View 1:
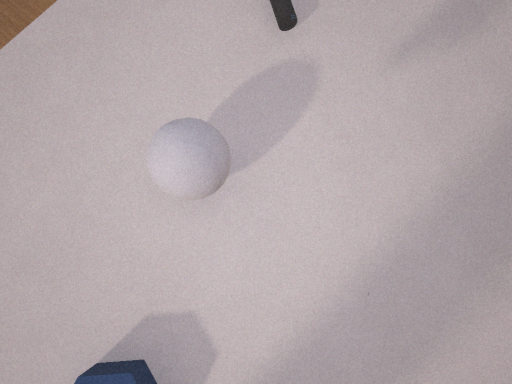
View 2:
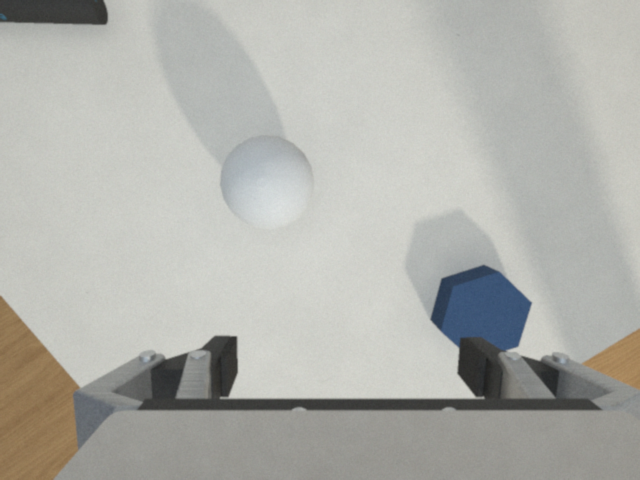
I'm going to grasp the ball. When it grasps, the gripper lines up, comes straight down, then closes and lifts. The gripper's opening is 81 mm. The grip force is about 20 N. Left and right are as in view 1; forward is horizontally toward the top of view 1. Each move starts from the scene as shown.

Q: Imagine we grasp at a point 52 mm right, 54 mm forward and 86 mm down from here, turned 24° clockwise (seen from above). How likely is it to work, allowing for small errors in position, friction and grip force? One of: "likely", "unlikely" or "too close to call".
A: likely

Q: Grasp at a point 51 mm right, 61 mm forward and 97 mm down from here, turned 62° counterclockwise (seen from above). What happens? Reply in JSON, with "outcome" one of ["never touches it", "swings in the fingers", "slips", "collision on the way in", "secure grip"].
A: {"outcome": "secure grip"}

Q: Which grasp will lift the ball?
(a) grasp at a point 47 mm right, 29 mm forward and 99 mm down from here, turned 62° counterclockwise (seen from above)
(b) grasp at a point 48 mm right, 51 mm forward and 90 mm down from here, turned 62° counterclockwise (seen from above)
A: (b)

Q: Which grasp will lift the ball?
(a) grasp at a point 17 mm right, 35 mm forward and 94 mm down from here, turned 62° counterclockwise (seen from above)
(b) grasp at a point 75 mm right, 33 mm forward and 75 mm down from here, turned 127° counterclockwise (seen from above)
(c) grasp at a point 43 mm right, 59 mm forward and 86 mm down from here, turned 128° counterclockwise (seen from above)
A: (c)
